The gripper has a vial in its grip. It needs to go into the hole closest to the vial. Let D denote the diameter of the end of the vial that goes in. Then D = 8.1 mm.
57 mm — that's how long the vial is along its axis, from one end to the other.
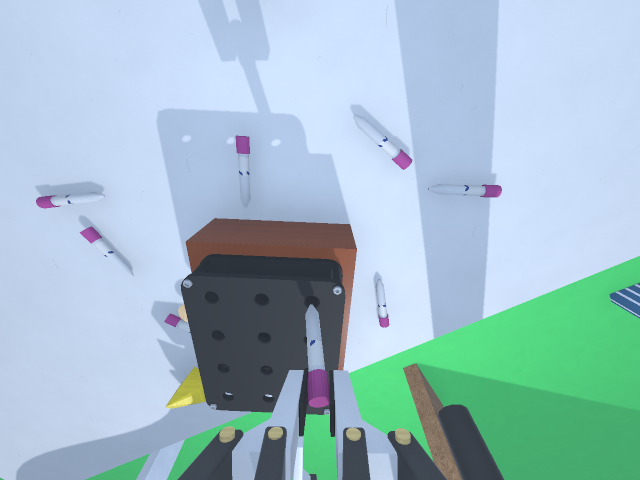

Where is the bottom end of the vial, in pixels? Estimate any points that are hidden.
(311, 305)
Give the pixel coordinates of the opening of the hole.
(311, 302)
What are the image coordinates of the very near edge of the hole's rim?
(312, 296)
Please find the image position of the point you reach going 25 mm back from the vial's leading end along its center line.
(314, 339)
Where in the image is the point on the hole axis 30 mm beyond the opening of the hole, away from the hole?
(309, 338)
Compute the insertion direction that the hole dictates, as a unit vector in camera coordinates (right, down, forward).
[0.02, -0.41, 0.91]
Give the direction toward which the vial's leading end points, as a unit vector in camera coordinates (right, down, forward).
[-0.10, -0.55, 0.83]
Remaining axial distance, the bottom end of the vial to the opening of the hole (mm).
2 mm
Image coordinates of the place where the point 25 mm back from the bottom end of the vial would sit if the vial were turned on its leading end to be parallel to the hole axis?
(308, 334)
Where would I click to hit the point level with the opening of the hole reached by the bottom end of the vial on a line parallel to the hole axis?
(311, 303)
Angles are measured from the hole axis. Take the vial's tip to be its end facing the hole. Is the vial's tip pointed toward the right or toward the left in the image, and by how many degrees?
Toward the left, 7°
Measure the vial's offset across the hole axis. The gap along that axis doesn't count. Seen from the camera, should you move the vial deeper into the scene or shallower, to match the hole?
Shallower
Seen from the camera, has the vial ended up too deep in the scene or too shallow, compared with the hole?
Too deep
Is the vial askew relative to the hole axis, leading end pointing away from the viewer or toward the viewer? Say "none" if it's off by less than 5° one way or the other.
Toward
